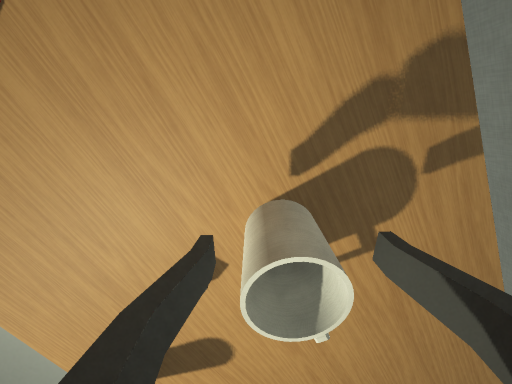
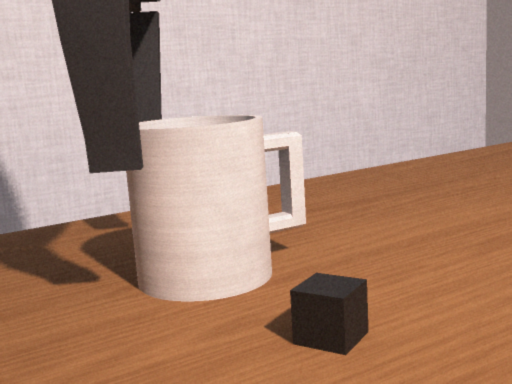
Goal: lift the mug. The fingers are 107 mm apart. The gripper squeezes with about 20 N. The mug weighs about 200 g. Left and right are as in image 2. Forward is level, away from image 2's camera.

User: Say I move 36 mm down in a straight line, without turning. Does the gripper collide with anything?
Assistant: No
